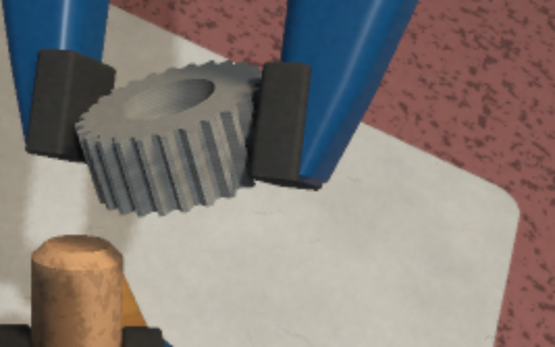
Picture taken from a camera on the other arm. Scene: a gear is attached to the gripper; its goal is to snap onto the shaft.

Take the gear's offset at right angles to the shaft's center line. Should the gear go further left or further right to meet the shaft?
left

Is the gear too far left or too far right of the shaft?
right

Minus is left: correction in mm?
-16 mm

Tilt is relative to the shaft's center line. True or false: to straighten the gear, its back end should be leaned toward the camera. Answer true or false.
false

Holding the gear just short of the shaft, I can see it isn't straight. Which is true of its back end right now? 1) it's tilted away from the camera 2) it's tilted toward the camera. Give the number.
2

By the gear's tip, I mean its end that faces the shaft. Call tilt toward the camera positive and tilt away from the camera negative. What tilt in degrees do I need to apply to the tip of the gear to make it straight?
+12°

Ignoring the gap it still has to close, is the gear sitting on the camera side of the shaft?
No

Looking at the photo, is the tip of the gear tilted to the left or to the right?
To the right.
